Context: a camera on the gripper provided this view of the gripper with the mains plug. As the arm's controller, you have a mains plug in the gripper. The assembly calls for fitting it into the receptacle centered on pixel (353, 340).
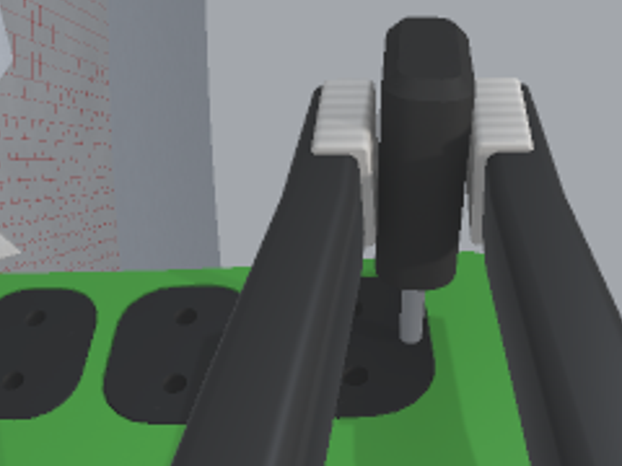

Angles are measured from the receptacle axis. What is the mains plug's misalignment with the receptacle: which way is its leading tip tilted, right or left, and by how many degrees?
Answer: Left, 4.7 degrees
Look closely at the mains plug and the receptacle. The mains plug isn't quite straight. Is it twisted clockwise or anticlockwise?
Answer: clockwise
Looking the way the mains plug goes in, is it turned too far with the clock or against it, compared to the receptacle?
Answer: With it
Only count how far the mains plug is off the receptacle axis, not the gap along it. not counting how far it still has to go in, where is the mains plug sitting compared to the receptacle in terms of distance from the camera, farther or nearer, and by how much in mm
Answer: farther, 8.3 mm
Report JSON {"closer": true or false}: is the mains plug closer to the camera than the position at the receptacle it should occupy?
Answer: {"closer": false}
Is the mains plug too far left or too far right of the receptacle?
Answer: right
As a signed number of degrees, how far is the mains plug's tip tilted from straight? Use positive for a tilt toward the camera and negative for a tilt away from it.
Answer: +1.7°
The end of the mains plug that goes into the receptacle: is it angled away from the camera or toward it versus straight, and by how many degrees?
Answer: Toward the camera, 1.7°
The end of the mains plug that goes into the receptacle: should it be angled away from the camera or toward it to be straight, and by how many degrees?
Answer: Away from the camera, 1.7°
